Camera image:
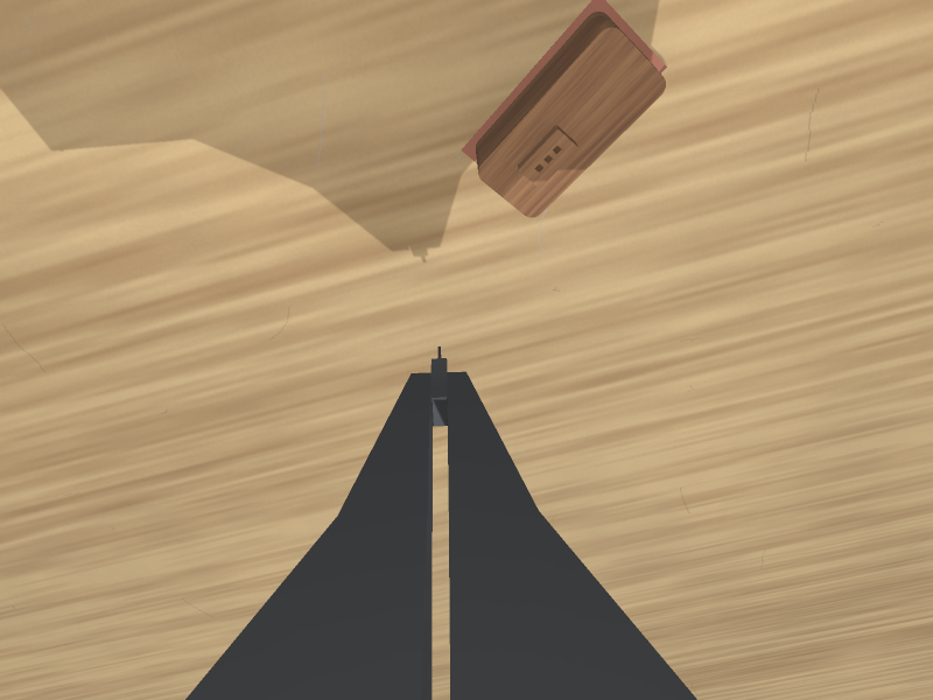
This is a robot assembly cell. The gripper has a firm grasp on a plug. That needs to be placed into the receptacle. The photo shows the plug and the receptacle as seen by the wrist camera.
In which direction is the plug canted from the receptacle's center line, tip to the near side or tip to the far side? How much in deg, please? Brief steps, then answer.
If it were straight, the plug would be seen about 40° from end-on
It's seen about 40° from end-on
Its back end leans 40 - 40 = 0°
=> 0°
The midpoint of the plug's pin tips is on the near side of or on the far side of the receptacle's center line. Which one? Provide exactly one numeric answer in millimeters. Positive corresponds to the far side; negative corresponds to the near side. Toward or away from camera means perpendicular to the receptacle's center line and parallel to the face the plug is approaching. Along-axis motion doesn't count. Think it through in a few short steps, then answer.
Tip at (439, 355), receptacle at (548, 159)
Gap along the axis ≈ 8.3 mm
Pushed straight in, it lands at (439, 334)
Its miss has a component of 158.7 px to the far side
Scale that way ≈ 3.83 px/mm
Offset = 158.7 / 3.83 = 41.4 mm
=> 41.4
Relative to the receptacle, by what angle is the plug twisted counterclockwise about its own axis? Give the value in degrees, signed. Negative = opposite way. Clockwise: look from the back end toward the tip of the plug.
41
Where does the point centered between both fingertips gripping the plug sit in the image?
(439, 390)
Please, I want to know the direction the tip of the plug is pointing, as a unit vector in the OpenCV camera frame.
[-0.02, -0.64, 0.77]
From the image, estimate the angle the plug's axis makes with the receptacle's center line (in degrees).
0°
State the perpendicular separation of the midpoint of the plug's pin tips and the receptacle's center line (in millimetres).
50.3 mm
